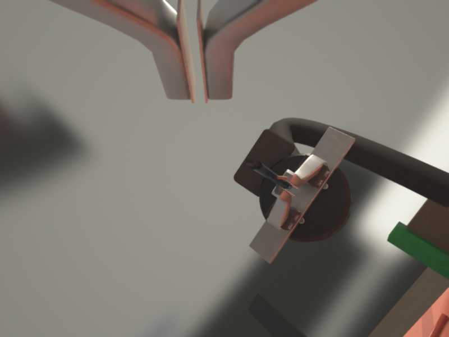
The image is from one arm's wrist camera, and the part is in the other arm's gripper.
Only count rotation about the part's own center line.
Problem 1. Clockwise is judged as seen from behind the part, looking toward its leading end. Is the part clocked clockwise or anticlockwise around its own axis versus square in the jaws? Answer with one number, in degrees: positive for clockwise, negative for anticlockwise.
24
